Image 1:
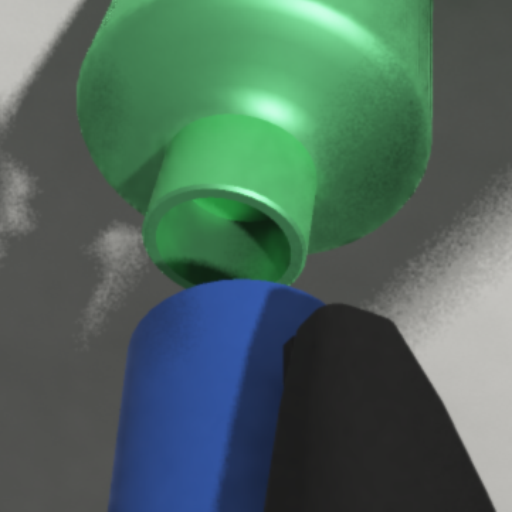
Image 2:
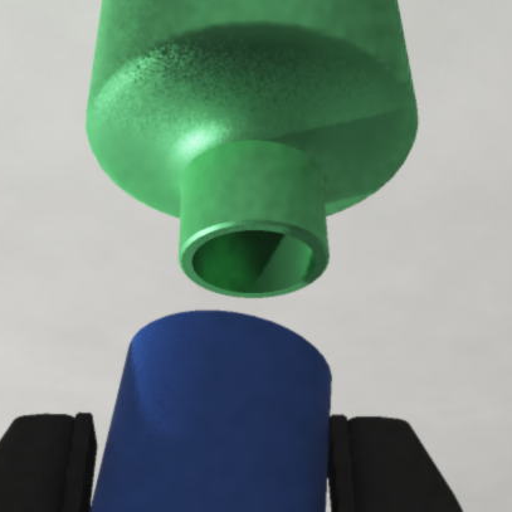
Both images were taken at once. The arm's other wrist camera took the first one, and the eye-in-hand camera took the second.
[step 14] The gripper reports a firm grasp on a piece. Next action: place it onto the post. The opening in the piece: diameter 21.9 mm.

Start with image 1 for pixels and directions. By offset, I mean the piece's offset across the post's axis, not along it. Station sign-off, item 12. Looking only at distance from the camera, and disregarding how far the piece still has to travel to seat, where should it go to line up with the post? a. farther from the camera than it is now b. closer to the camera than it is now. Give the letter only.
a
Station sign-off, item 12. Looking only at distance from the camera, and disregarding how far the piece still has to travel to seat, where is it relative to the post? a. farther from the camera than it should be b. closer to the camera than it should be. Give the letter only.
b
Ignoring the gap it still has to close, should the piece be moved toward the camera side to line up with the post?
No
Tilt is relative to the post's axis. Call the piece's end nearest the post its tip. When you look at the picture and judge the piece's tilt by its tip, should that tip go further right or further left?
The tip should go further right.
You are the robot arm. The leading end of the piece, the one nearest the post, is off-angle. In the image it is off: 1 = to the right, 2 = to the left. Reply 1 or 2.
2
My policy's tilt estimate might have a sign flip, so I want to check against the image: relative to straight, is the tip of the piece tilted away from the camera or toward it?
The tip is tilted away from the camera.
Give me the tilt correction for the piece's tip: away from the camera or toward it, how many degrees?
Toward the camera, 4.9°
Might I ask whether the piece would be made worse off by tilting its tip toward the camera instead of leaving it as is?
No
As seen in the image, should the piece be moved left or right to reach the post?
Left
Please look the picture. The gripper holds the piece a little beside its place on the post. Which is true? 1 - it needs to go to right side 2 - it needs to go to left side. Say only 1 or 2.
2
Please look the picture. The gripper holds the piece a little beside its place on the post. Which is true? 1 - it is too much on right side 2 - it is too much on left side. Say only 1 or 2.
1
